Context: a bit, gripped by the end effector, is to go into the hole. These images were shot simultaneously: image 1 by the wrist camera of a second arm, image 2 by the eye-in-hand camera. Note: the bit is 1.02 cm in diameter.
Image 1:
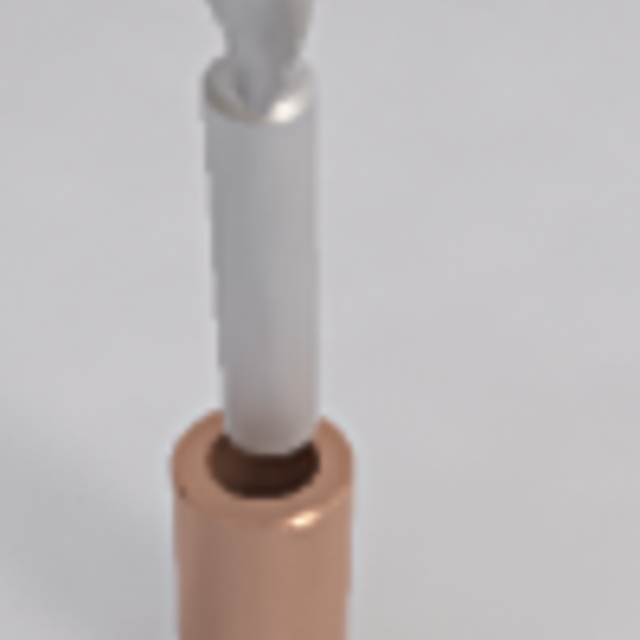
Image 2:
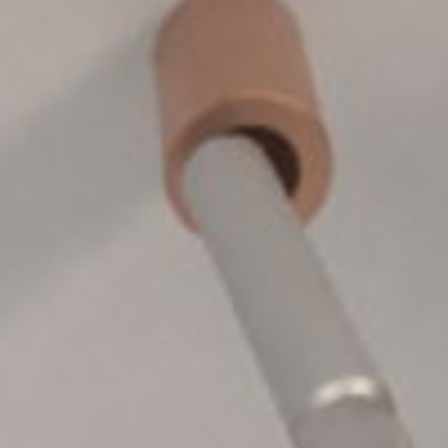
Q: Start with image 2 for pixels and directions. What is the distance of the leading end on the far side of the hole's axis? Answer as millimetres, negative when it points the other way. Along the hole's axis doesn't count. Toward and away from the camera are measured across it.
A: -1.9

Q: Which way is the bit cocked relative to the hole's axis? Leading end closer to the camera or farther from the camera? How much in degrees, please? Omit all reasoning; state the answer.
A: Closer, 5°

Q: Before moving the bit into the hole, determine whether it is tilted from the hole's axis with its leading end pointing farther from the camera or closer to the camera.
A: Closer

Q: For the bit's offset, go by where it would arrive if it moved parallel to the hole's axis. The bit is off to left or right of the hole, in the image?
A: Left

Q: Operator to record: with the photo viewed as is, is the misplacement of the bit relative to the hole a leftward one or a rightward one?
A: Leftward
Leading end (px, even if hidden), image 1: (271, 422)
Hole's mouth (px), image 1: (263, 460)
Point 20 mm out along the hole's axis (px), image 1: (263, 314)
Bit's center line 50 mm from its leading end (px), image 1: (258, 78)
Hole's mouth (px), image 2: (248, 174)
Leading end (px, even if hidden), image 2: (222, 172)
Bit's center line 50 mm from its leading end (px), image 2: (345, 427)
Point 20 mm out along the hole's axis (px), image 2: (263, 256)
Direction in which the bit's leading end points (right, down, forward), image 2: [-0.18, -0.66, 0.73]
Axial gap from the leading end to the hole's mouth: 2.3 mm
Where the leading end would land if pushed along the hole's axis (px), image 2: (221, 163)
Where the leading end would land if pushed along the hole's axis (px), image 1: (270, 438)

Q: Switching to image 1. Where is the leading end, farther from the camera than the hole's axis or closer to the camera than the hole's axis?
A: Farther
